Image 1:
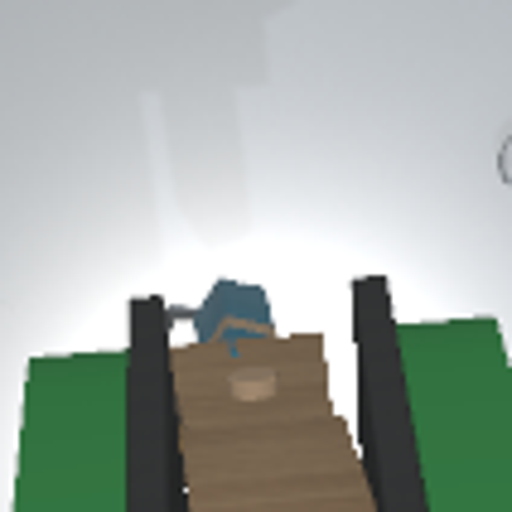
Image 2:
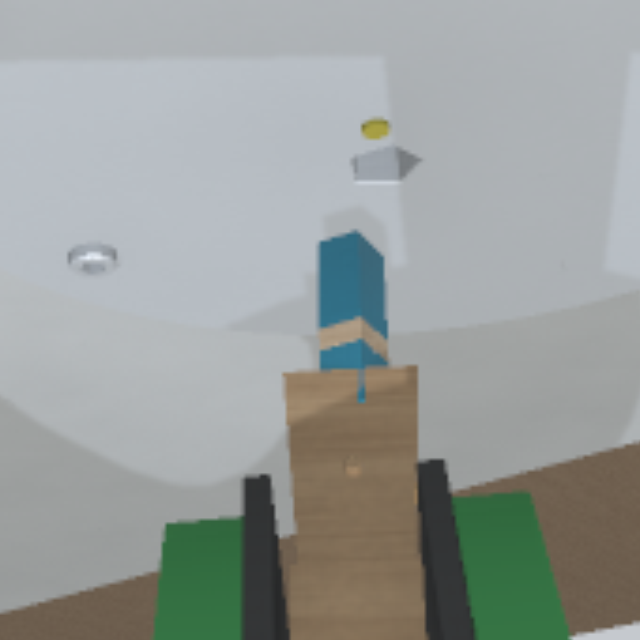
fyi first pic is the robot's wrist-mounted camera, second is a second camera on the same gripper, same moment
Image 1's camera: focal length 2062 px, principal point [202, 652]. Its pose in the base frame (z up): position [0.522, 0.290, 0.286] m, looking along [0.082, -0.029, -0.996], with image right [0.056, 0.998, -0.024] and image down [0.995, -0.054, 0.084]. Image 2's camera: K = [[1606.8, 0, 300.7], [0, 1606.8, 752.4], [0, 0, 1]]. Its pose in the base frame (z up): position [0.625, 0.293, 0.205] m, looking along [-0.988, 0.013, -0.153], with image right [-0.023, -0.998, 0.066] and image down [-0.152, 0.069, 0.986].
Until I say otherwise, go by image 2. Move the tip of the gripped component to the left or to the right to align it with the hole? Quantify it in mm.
Right, 3.2 mm

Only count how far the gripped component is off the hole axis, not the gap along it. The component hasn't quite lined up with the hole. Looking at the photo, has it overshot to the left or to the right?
It has overshot to the left.

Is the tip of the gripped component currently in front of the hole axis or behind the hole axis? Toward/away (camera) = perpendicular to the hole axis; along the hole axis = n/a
Behind

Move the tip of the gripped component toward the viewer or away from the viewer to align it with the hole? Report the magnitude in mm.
Toward, 1.1 mm

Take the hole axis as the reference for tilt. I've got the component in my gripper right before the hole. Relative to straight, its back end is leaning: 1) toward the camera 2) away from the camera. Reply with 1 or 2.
1

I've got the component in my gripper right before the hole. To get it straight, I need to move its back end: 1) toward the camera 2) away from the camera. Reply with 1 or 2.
2

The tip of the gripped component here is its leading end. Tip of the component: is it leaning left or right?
Right.

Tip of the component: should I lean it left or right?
Left.

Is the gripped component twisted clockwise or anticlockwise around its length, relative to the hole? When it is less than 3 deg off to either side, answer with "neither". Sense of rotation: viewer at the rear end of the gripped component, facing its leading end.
Clockwise
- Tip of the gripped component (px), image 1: [233, 313]
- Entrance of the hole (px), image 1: [188, 341]
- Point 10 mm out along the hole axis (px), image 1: [184, 331]
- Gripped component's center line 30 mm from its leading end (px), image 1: [266, 479]
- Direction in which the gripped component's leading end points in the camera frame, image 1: [-0.04, -0.44, 0.90]
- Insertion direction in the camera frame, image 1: [0.02, -0.08, 1.00]
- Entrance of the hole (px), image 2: [384, 165]
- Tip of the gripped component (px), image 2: [347, 256]
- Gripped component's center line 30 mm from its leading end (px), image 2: [357, 582]
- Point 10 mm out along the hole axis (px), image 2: [394, 292]
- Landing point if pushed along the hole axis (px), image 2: [341, 177]
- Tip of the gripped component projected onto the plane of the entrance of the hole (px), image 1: [234, 320]

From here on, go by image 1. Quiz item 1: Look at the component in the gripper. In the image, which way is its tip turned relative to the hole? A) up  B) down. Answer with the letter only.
A
